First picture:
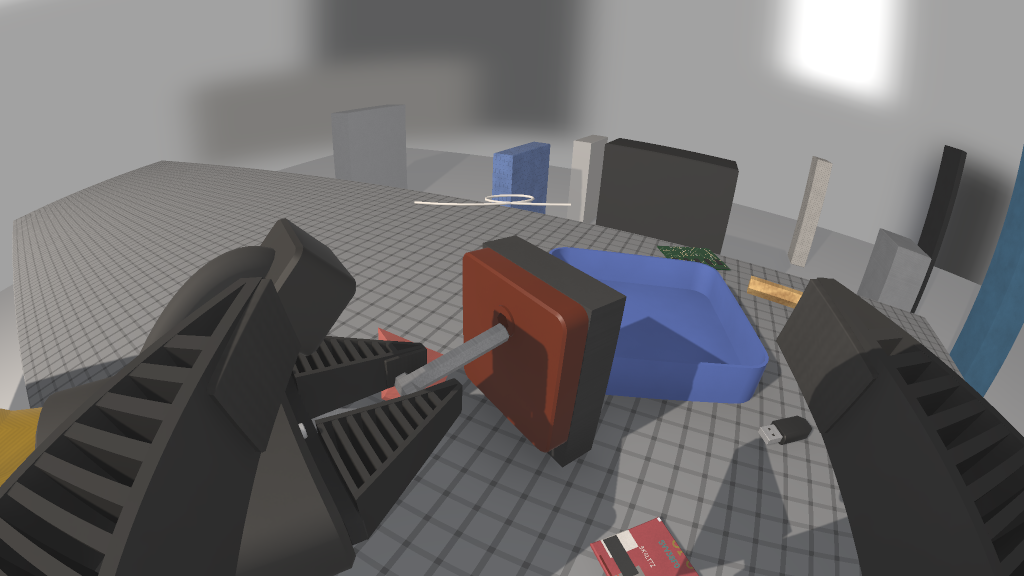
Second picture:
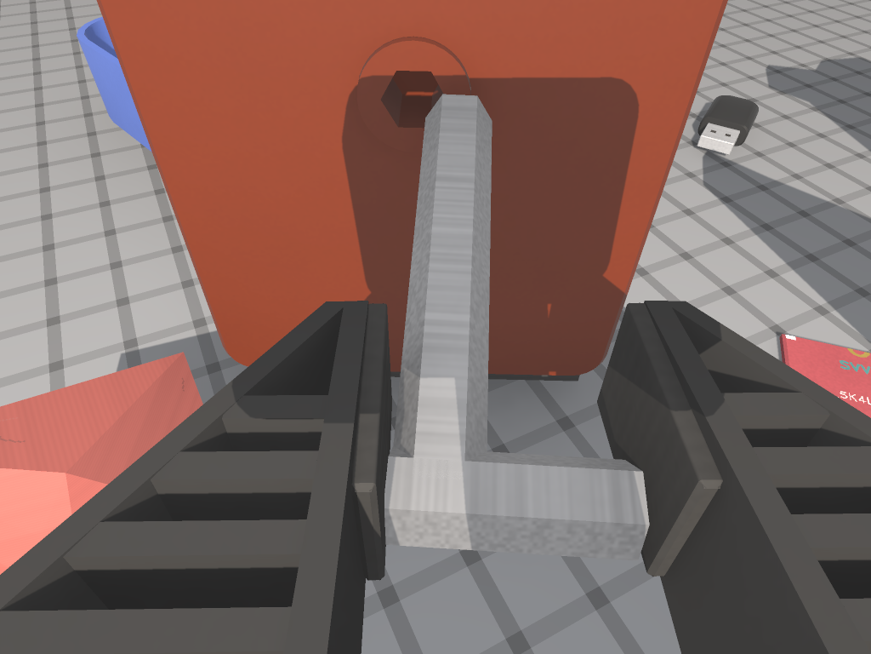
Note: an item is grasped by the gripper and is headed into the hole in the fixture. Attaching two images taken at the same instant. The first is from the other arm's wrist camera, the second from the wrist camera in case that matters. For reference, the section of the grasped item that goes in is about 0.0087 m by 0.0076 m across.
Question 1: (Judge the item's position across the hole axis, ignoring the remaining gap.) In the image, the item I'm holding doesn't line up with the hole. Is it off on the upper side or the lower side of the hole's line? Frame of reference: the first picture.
lower
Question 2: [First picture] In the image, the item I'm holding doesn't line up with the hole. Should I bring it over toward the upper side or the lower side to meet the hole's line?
upper
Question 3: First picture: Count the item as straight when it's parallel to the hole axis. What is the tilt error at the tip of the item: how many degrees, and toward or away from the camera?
11° toward the camera
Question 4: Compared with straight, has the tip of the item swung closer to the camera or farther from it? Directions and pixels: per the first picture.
closer
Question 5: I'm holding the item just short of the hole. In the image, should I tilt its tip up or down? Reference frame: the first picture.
Down
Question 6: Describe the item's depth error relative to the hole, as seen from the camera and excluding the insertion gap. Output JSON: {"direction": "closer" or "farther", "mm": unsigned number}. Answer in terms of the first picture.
{"direction": "closer", "mm": 4}
